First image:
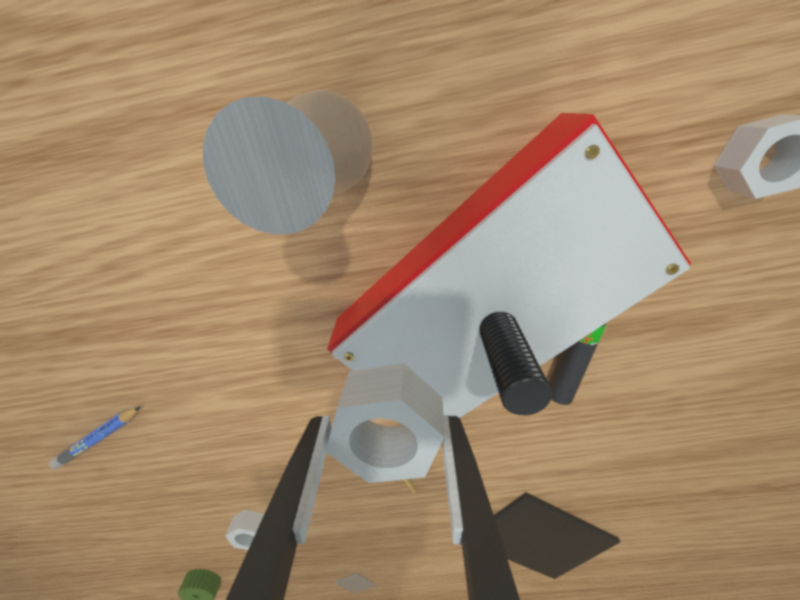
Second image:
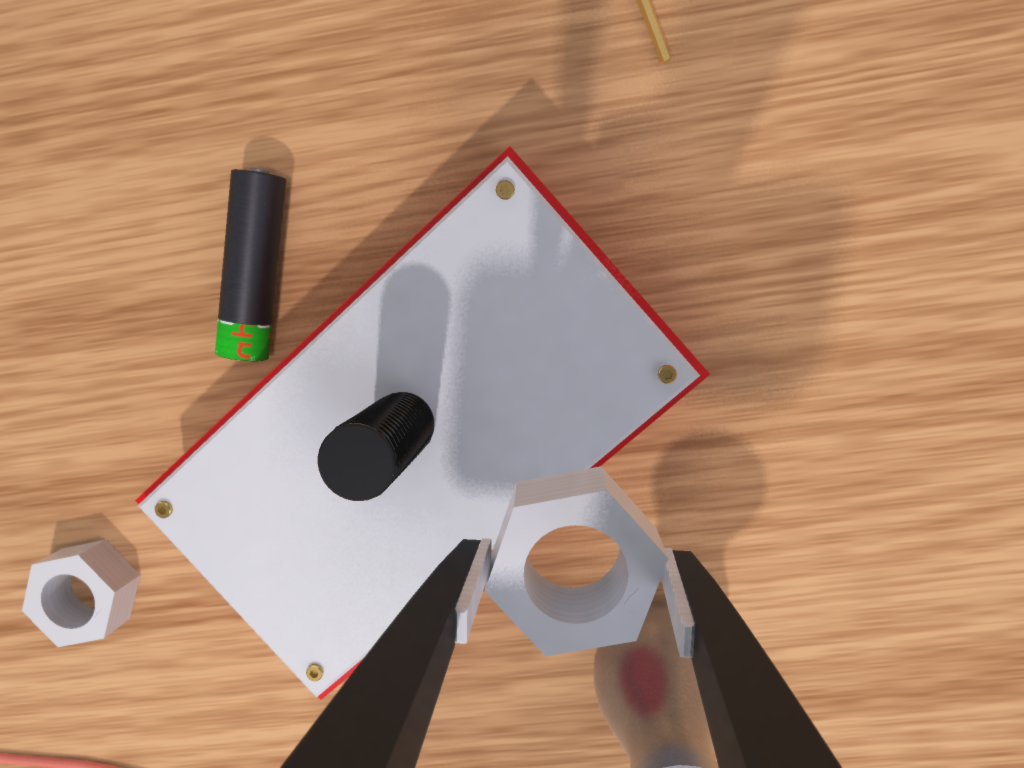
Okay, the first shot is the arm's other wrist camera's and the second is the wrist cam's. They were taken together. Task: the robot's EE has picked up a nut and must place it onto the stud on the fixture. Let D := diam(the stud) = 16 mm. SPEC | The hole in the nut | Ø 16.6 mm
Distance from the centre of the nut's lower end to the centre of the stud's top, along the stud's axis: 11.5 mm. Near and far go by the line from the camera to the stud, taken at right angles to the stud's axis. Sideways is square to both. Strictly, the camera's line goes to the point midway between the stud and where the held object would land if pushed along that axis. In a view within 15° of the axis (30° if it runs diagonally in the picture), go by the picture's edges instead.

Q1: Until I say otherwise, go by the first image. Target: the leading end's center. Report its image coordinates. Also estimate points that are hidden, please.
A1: [388, 404]
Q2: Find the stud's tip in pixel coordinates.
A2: [527, 398]
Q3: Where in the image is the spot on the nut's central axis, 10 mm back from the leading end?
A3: [384, 432]
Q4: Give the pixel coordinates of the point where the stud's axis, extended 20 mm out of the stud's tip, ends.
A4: [550, 453]
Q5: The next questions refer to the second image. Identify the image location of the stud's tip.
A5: [355, 463]
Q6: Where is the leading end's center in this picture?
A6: [572, 542]
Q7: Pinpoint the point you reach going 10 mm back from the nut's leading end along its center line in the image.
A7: [574, 565]
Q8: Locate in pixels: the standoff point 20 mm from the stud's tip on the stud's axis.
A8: [321, 491]
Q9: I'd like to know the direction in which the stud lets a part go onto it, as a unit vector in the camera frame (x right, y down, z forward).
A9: [0.09, -0.14, 0.99]
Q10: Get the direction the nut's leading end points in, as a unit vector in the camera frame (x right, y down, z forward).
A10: [0.04, -0.18, 0.98]
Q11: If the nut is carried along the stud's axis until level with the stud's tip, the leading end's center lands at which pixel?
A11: [573, 522]
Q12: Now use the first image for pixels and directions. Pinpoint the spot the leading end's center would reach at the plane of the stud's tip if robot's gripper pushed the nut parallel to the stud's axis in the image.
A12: [390, 376]
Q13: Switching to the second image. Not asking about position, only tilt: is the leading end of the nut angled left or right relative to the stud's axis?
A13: left
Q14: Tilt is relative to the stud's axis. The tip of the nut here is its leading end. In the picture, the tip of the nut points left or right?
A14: left
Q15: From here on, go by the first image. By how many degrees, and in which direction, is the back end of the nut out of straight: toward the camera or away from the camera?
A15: 2°, toward the camera
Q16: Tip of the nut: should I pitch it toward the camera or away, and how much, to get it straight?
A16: Toward, 2°
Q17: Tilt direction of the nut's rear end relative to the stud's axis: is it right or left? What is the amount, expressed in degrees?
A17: left, 3°
